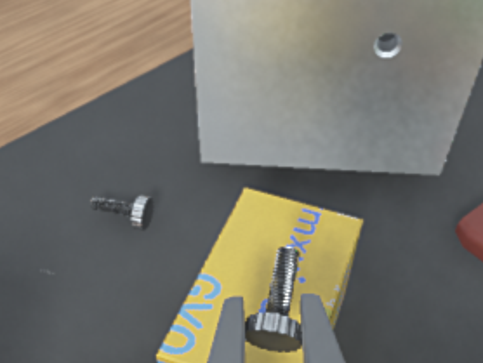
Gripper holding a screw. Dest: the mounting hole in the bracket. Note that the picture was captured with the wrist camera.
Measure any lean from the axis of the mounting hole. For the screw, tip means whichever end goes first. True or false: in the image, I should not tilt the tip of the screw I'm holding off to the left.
False

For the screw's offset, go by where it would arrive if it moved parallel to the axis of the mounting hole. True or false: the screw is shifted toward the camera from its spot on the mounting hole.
True

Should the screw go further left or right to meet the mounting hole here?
right

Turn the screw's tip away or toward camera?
away

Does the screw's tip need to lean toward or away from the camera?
It needs to lean away from the camera.
